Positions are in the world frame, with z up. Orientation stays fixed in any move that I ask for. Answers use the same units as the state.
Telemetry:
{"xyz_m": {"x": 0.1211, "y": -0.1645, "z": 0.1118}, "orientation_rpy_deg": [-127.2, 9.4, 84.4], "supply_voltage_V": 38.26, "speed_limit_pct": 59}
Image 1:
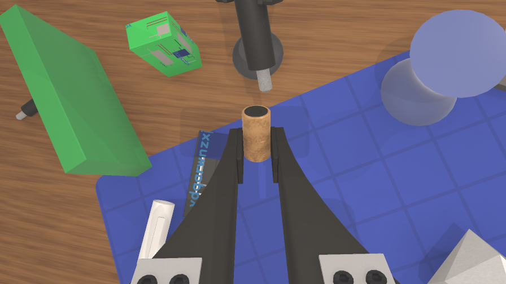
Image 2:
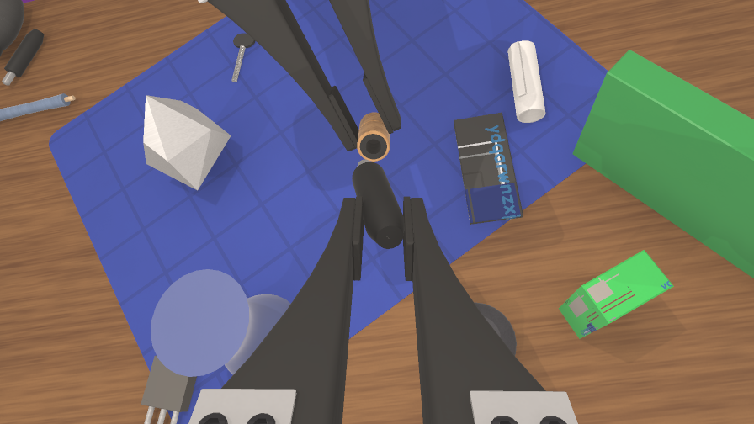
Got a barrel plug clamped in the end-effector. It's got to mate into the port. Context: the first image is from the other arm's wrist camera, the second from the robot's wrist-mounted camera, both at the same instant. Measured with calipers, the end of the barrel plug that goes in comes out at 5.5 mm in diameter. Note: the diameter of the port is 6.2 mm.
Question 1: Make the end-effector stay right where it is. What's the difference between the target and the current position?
{"x": 0.0000, "y": 0.0000, "z": 0.0000}
